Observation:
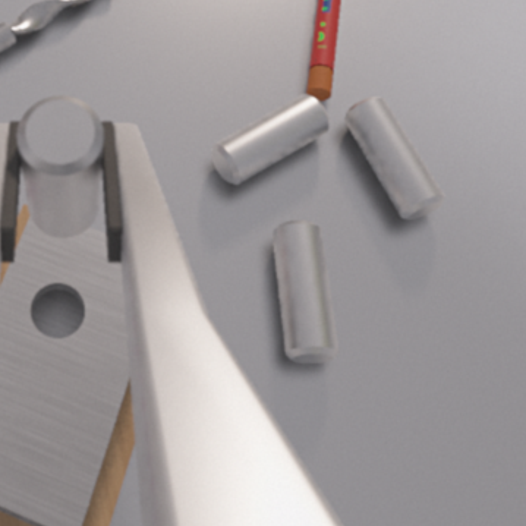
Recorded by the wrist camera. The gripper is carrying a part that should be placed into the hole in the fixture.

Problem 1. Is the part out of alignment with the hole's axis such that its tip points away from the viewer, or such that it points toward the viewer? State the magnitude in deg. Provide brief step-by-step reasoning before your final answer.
If it were straight, the part would be seen about 22° from end-on
It's seen about 18° from end-on
Its top leans 22 - 18 = 4° toward the viewer, so its tip points away from the viewer
Final answer: 4 degrees away

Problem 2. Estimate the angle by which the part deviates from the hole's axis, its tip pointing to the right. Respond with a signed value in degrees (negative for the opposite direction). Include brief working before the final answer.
Tip at (63, 204)
30 mm back along its center line: (61, 155)
If it were straight, that would be at (64, 146)
The difference has a component of 2.9 px to the left
At about 5.1 px/mm, that's 2.9 / 5.1 = 0.6 mm
Its top leans asin(0.6 / 30) = 1° that way, so its tip points to the right
Final answer: 1

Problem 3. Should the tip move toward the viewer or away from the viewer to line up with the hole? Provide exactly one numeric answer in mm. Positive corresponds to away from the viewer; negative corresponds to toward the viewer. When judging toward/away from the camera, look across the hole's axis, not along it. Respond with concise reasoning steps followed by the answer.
Tip at (63, 204), hole at (57, 310)
Gap along the axis ≈ 80.8 mm
Pushed straight in, it lands at (62, 308)
Its miss has a component of 1.7 px away from the viewer
Scale that way ≈ 3.37 px/mm
Offset = 1.7 / 3.37 = 0.5 mm
Final answer: -0.5

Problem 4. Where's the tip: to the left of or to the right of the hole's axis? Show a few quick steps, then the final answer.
Tip at (63, 204), hole at (57, 310)
Gap along the axis ≈ 80.8 mm
Pushed straight in, it lands at (62, 308)
Its miss has a component of 5.0 px to the right
Scale that way ≈ 3.33 px/mm
Offset = 5.0 / 3.33 = 1.5 mm
Final answer: Right

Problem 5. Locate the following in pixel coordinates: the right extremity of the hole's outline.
(85, 310)

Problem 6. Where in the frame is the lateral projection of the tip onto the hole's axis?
(56, 207)
